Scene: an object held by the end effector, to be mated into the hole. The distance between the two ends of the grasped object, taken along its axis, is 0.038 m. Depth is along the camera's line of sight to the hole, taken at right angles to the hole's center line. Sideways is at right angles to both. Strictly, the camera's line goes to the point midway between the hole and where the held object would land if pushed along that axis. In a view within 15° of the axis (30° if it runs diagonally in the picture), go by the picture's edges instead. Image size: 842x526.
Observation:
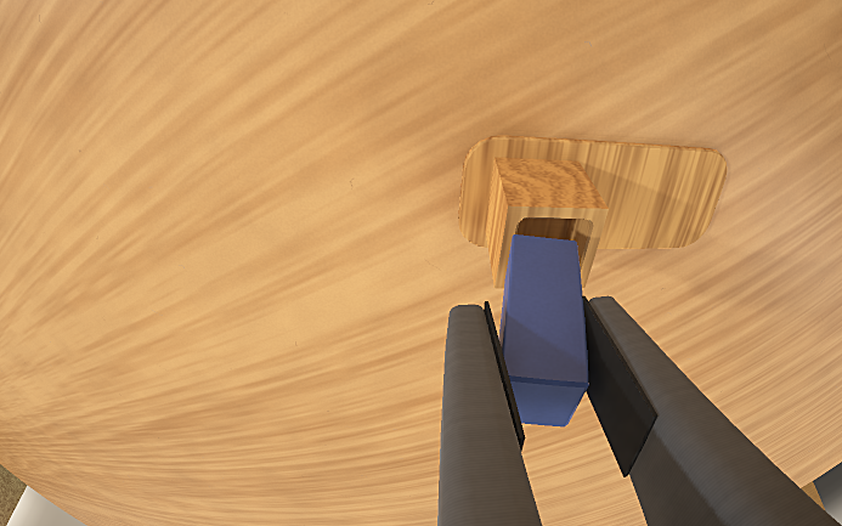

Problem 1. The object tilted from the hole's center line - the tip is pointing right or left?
right

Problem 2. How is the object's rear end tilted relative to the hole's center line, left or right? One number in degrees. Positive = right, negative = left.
-10

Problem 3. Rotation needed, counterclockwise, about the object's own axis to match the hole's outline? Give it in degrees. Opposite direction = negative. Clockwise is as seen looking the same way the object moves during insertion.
-1

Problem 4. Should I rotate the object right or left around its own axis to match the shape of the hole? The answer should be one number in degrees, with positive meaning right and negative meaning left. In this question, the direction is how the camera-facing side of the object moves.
1

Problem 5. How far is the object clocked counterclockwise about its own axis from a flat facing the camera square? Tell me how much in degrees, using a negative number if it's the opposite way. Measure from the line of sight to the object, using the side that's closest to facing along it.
-10

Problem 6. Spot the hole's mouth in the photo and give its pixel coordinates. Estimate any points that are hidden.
(550, 250)

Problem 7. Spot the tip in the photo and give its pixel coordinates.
(539, 261)

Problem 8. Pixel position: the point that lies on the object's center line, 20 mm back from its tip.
(539, 326)

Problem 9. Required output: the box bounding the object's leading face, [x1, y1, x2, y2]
[507, 234, 574, 285]

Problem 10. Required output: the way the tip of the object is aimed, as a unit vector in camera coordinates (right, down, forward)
[0.23, -0.46, 0.86]

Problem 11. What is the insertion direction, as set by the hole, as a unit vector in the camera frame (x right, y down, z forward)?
[0.05, -0.44, 0.90]

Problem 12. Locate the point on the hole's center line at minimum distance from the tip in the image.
(553, 259)

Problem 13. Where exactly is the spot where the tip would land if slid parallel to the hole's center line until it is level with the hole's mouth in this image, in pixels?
(537, 252)

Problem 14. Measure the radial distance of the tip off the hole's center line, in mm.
3
